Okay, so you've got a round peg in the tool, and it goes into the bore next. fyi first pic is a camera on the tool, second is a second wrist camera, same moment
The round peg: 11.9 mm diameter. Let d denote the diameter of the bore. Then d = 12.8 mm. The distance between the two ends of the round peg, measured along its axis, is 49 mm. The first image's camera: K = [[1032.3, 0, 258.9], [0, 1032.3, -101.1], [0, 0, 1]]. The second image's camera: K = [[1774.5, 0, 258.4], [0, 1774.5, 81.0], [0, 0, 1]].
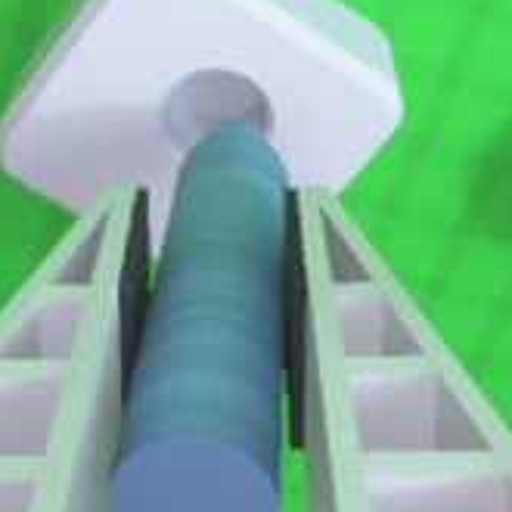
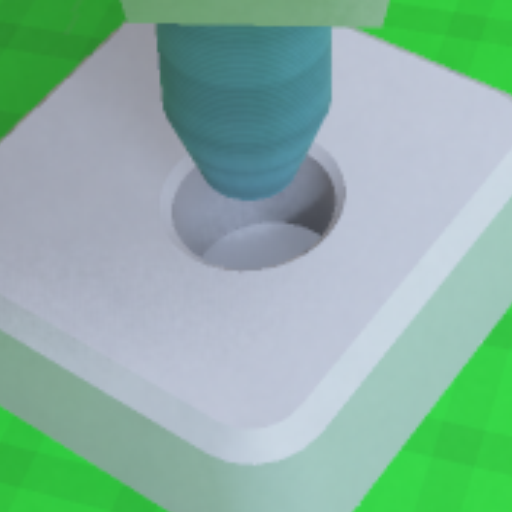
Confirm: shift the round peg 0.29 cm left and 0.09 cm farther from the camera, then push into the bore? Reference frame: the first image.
Not yet. Tilt the round peg's back end 2° right and 5° farther from the camera, pivoting on its leading end. Then make that move, and push it straight in.
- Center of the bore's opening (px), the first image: [214, 120]
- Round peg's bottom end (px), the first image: [237, 149]
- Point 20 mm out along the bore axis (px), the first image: [204, 229]
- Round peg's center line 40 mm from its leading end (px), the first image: [204, 412]
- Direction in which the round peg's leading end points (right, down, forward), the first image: [0.04, -0.27, 0.96]
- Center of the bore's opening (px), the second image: [252, 197]
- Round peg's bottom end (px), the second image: [249, 164]
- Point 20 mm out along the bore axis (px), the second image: [218, 8]
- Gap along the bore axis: 0.70 cm
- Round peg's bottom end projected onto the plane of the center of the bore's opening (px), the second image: [260, 226]
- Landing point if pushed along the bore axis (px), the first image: [239, 115]

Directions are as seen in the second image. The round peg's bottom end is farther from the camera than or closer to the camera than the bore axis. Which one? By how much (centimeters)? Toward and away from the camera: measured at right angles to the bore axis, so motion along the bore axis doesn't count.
Closer, 0.30 cm

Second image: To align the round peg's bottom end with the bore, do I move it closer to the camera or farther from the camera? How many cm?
Farther, 0.30 cm
